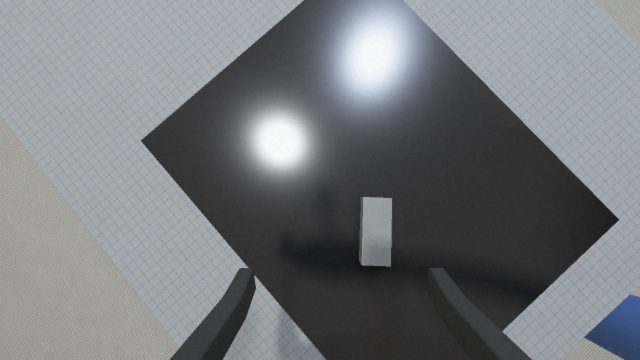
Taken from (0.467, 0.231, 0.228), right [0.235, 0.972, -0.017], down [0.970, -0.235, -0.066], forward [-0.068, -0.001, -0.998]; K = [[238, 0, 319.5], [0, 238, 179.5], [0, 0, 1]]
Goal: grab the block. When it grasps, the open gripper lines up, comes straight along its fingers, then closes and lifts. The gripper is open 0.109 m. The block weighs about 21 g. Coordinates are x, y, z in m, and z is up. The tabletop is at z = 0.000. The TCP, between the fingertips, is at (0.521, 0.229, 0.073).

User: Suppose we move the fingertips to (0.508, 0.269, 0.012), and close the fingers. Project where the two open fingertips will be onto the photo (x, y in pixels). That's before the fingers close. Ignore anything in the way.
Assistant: (314, 230) and (437, 230)

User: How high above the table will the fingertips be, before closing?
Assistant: 0.012 m

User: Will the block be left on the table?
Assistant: No

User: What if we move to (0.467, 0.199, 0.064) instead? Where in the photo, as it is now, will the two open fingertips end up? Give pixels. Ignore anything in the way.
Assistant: (199, 206) and (357, 205)

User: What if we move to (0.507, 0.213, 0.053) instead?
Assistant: (236, 255) and (387, 254)
